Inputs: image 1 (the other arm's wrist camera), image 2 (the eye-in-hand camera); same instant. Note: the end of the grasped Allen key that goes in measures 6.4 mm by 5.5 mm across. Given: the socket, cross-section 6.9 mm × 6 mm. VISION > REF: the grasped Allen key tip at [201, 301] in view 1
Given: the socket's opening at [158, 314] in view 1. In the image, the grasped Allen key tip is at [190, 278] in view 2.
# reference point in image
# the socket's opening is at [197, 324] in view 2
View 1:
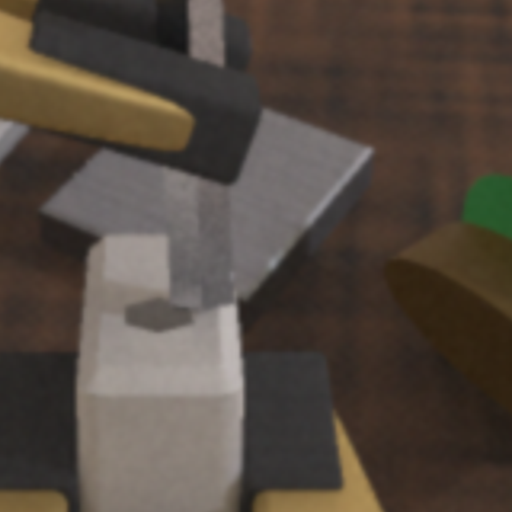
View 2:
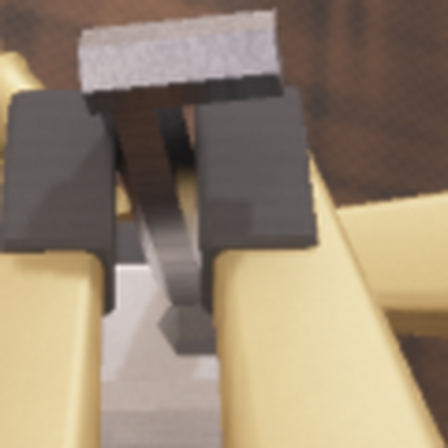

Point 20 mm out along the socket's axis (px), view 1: [158, 101]
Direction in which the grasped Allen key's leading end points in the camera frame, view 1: [0.05, 0.98, 0.21]
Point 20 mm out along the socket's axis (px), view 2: [193, 190]
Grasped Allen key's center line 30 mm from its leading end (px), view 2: [133, 83]
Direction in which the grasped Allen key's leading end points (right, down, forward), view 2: [0.17, 0.67, 0.72]
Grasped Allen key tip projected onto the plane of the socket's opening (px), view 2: [190, 284]
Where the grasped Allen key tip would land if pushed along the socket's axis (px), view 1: [201, 312]
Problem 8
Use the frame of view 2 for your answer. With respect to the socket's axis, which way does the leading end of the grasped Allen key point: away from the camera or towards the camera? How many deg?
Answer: Away, 2.8°
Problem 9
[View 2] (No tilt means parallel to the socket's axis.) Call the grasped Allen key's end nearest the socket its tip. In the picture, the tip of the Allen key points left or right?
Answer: right
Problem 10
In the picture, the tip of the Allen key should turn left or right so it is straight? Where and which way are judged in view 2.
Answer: left
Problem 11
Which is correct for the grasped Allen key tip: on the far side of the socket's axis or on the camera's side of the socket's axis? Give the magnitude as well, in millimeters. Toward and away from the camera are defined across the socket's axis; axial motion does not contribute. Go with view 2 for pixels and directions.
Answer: Far side, 4 mm
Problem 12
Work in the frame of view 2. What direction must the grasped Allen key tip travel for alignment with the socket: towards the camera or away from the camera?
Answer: Towards
